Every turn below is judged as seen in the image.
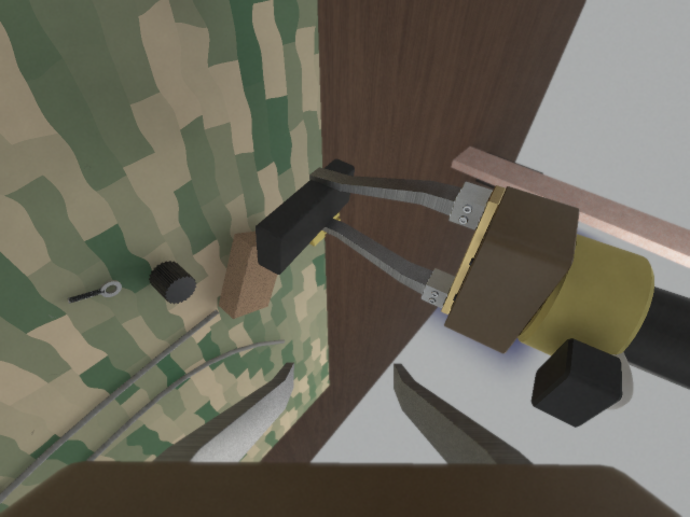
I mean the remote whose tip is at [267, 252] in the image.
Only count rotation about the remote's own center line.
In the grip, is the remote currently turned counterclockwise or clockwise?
Clockwise
